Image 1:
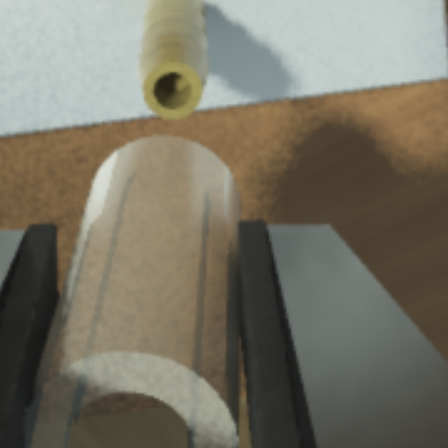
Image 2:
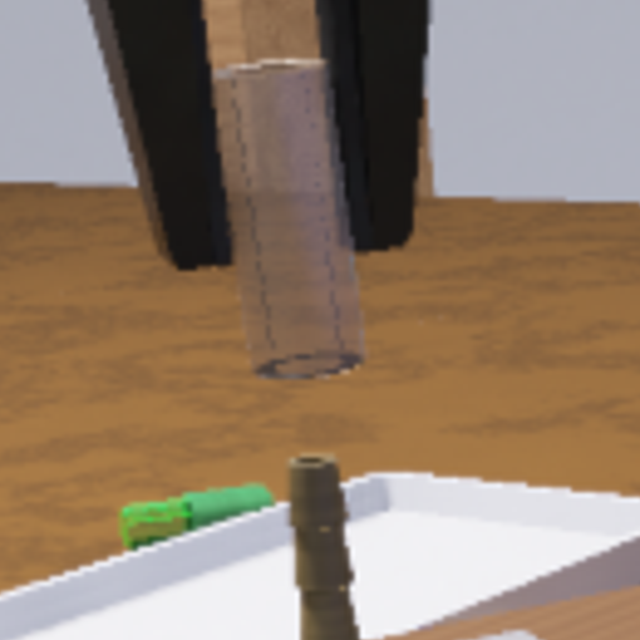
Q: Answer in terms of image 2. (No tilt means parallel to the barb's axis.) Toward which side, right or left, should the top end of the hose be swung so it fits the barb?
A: right
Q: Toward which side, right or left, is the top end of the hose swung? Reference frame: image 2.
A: left
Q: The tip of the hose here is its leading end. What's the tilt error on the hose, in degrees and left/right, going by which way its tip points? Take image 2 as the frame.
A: 2° right
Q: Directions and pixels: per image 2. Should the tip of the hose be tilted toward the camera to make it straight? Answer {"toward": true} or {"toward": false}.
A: {"toward": true}
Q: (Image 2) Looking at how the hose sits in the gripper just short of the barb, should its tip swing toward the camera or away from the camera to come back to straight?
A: Its tip should swing 3° toward the camera.
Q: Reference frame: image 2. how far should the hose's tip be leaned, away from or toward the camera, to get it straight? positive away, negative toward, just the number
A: -3°
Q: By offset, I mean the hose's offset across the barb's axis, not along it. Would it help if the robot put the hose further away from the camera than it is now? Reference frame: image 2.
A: Yes
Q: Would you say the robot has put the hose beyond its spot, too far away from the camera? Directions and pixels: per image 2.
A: No
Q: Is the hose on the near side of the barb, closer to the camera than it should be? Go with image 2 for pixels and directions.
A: Yes
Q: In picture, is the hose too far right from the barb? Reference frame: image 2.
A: Yes
